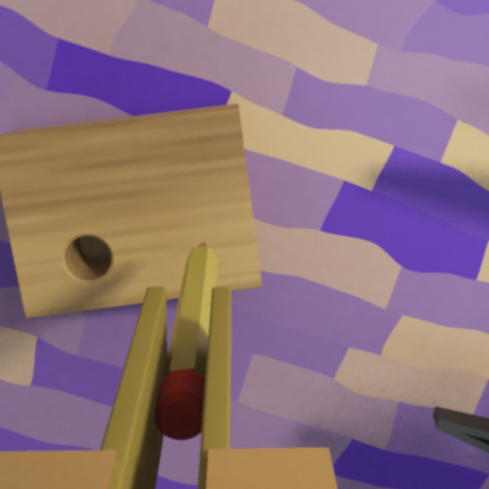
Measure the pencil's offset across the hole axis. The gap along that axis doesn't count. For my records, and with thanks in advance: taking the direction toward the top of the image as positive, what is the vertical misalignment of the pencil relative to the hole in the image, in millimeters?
+11.4 mm
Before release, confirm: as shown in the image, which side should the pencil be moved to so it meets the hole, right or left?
Left
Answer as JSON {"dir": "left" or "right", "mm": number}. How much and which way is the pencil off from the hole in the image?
{"dir": "right", "mm": 37.9}
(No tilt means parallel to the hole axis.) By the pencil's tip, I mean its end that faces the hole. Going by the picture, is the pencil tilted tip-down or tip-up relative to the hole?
tip-up
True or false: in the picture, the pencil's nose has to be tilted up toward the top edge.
False
